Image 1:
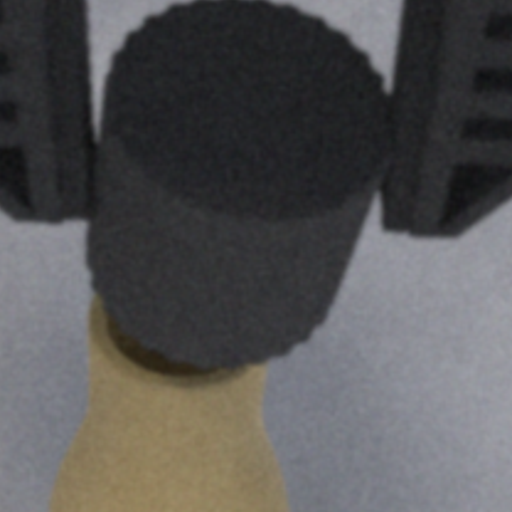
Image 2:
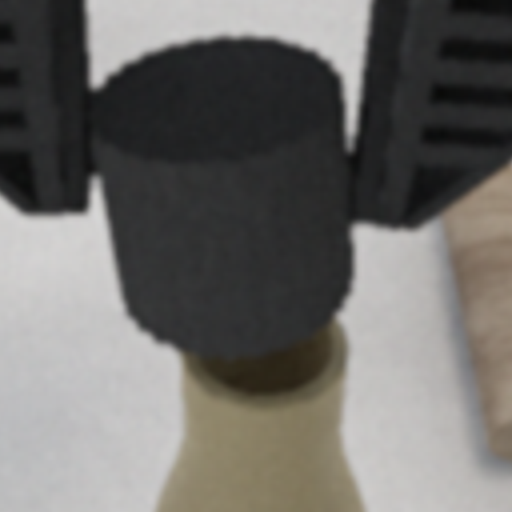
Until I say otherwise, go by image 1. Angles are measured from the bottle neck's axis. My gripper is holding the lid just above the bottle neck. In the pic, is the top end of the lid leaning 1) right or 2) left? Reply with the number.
1

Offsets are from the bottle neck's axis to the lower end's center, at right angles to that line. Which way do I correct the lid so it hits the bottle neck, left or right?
left

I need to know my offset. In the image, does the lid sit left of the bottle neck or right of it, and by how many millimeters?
Right of it, 2.5 mm

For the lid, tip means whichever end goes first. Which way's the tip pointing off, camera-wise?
Away from the camera.
